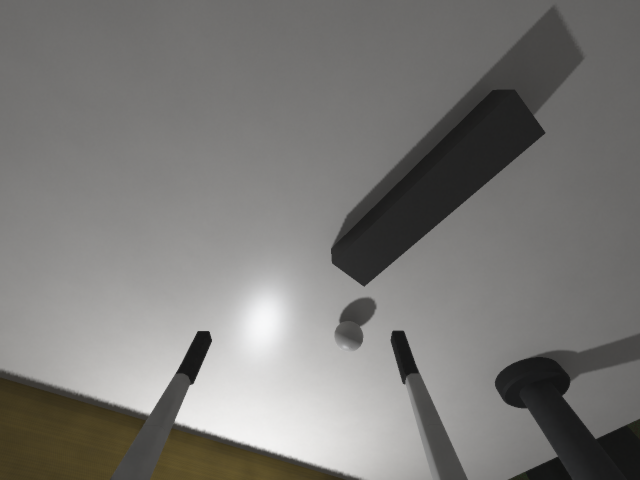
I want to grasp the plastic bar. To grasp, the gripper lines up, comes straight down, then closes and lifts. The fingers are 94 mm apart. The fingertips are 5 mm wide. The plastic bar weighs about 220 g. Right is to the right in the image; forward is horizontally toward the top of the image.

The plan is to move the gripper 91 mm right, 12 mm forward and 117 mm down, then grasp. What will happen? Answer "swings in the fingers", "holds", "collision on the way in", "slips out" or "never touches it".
never touches it

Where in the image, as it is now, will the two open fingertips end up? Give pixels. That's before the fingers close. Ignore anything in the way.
[359, 221] and [465, 221]

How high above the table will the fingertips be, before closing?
31 mm
